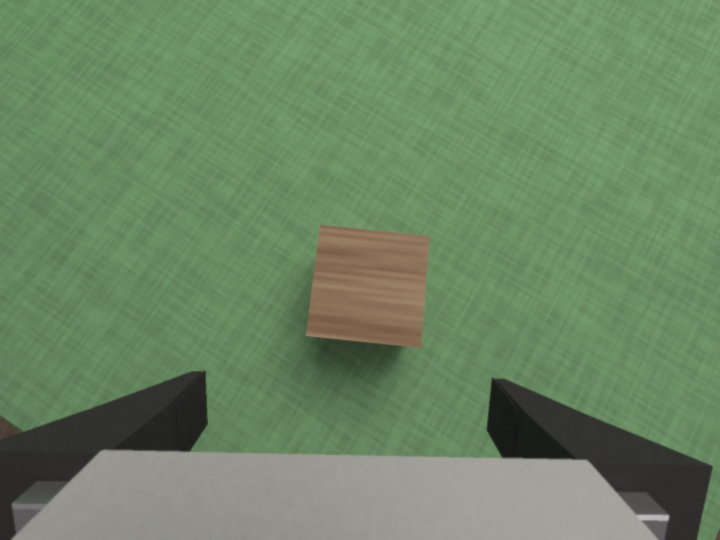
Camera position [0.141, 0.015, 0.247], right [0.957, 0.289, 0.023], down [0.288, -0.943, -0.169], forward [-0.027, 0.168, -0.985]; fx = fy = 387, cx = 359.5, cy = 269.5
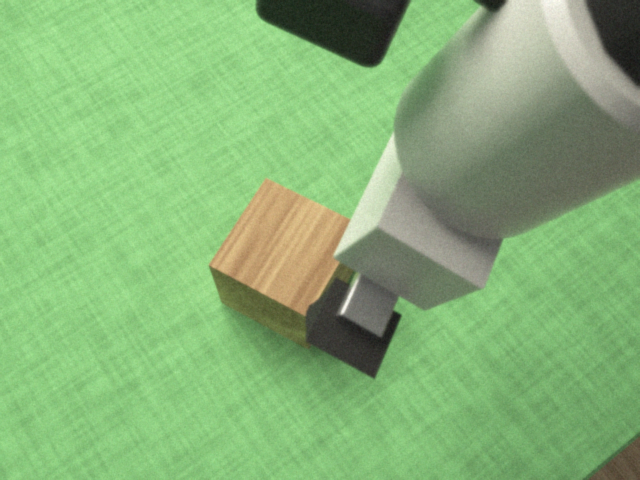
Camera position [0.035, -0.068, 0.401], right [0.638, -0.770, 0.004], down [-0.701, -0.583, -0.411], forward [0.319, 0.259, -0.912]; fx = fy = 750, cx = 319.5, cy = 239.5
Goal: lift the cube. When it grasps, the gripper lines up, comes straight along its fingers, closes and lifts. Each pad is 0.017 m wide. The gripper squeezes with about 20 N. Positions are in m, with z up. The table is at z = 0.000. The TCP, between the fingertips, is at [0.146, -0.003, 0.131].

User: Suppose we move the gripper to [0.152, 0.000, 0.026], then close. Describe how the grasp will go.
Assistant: The fingers miss it, and close on air.

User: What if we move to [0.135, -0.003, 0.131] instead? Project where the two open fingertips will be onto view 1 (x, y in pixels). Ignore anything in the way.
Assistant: [172, 385] and [454, 391]

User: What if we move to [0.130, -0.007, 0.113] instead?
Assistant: [176, 388] and [420, 393]

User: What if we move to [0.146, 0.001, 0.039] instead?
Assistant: [274, 362] and [428, 366]

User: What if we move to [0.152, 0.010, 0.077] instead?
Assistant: [277, 352] and [465, 357]

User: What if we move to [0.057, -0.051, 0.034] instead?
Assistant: [79, 409] and [236, 412]

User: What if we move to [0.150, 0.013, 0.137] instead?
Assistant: [233, 345] and [521, 353]

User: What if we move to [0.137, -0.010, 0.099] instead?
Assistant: [210, 396] and [431, 401]
